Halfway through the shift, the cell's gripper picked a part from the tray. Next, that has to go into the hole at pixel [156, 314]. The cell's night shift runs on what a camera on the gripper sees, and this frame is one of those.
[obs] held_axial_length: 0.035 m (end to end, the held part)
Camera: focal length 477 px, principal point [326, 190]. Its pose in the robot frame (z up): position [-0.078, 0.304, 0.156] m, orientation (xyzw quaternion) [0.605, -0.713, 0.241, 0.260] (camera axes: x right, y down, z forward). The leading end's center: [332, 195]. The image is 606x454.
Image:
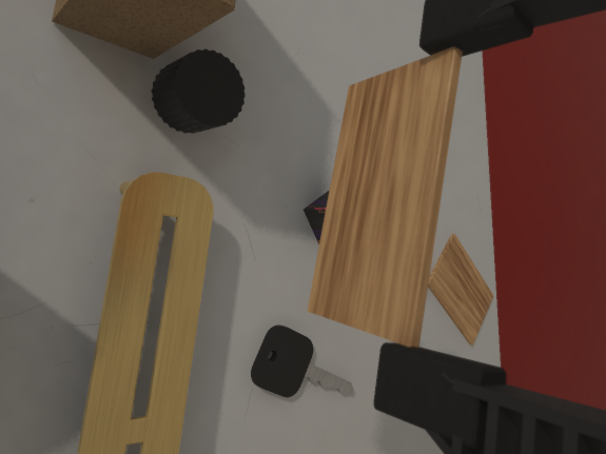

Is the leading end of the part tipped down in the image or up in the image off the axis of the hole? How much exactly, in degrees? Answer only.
1.7° up
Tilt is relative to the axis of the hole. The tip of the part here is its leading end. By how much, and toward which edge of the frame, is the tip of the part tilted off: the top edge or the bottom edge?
1.7° toward the top edge
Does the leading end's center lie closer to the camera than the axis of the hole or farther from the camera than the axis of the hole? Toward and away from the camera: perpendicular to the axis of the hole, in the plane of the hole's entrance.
Farther
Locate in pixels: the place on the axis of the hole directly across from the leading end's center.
[255, 356]
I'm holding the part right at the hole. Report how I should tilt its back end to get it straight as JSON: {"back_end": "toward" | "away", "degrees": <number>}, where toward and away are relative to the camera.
{"back_end": "away", "degrees": 8.3}
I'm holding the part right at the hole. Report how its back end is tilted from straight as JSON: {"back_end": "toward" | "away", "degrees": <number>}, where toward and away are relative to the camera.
{"back_end": "toward", "degrees": 8.3}
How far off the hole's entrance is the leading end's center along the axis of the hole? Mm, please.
53.8 mm
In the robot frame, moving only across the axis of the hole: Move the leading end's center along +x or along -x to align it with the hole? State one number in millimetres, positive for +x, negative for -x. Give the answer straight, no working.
-30.4
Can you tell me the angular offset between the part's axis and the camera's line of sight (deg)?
33.7
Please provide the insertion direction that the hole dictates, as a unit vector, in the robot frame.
[0.00, 0.00, -1.00]
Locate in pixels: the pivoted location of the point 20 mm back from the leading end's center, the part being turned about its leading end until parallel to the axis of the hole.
[394, 193]
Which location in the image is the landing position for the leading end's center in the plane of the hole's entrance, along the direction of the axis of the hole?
[223, 199]
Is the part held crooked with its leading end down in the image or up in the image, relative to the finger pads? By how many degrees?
2.6° up
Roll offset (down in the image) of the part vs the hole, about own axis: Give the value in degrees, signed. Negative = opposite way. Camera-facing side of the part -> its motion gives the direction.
-4.0
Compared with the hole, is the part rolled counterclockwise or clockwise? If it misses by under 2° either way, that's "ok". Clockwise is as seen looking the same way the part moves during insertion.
Clockwise
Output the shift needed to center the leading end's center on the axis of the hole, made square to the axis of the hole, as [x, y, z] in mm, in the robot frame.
[-30.4, 27.9, 0.0]
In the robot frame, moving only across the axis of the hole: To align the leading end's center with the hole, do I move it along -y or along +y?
+y
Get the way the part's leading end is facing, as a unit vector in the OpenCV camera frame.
[-0.54, 0.03, 0.84]
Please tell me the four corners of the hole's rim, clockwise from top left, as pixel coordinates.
[164, 215], [178, 217], [148, 418], [131, 420]
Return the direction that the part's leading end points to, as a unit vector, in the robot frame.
[-0.03, -0.14, -0.99]
